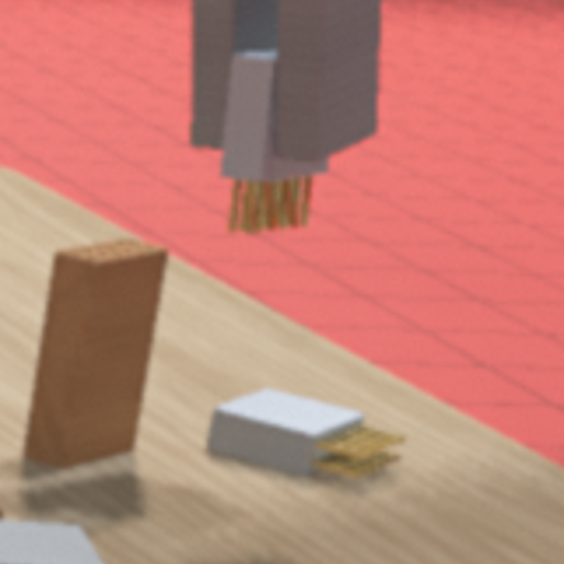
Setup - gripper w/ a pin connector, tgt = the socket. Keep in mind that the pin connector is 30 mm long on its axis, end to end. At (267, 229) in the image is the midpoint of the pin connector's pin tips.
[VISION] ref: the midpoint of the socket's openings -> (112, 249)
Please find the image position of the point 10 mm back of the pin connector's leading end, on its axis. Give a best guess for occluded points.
(274, 170)
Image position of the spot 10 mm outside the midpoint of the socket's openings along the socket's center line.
(121, 193)
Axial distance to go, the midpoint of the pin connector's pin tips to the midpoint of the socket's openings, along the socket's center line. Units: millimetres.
7.8 mm
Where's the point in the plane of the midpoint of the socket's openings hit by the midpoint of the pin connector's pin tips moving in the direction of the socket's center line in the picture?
(259, 273)
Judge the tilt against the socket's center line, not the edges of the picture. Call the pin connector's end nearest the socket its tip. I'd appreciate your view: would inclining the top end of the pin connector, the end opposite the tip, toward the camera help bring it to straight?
Yes
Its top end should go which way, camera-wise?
Toward the camera.
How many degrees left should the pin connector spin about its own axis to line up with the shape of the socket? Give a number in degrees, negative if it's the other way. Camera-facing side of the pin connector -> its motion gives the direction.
0.0
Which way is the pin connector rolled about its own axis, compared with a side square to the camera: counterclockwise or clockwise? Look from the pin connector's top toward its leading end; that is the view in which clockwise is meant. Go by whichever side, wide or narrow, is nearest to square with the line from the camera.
clockwise
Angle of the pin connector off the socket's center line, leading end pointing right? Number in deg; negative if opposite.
+3.8
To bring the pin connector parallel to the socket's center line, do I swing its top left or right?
right
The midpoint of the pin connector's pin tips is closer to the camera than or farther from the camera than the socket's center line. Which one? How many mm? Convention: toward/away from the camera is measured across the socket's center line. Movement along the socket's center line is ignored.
Hard to tell from this view: probably between 15.0 mm closer and 2.0 mm closer. I'd look again from closer, or from another side.
